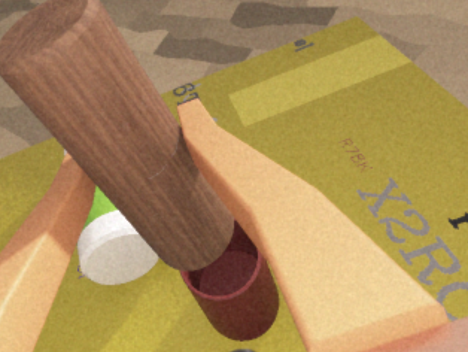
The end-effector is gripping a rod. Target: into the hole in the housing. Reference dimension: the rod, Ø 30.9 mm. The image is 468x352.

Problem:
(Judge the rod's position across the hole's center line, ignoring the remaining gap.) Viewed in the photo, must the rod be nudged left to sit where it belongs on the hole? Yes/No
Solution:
No
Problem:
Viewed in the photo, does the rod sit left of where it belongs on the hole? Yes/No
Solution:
Yes
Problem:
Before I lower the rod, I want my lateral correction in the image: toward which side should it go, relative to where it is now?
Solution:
The right.
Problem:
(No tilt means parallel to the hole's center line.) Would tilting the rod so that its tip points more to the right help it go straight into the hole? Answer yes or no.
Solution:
no
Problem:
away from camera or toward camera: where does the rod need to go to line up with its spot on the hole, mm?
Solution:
away from camera, 3.3 mm
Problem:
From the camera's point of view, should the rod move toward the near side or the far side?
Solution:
Toward the far side.
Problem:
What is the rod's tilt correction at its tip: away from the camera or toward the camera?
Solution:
The tip needs 3.4° away from the camera.
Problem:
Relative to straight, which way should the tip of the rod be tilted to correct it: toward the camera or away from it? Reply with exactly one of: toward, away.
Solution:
away
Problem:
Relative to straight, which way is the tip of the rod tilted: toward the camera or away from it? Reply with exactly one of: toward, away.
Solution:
toward
